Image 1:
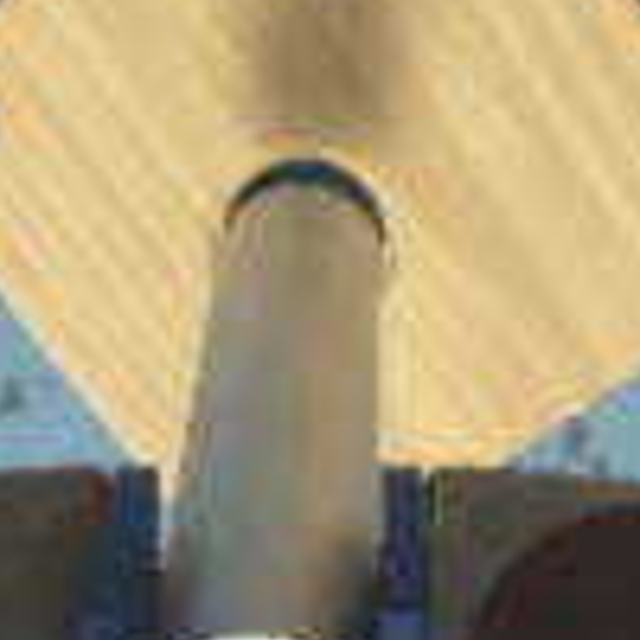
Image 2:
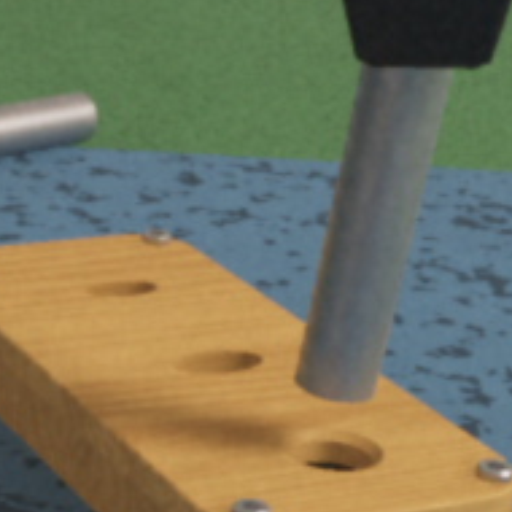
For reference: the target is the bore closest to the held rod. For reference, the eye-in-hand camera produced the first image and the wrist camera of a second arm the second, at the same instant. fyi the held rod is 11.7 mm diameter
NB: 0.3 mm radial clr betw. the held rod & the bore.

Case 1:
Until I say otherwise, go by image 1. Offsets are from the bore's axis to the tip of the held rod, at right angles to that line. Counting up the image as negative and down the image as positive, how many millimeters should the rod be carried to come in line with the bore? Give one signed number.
+1.0 mm
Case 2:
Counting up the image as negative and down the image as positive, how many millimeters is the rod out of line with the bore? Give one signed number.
-1.0 mm
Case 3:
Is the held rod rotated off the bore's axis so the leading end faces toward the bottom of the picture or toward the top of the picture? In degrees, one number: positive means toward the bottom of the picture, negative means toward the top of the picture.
-5.0
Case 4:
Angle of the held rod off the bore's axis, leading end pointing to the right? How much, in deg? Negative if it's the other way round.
0.4
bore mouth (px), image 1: (303, 241)
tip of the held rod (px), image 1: (299, 263)
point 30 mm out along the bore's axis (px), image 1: (288, 365)
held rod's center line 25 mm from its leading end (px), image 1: (286, 407)
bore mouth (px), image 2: (332, 449)
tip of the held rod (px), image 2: (334, 385)
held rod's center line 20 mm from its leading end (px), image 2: (364, 251)
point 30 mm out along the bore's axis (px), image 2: (359, 248)
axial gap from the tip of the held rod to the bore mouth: 9.7 mm
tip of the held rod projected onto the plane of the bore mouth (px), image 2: (326, 448)
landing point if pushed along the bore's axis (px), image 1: (304, 228)
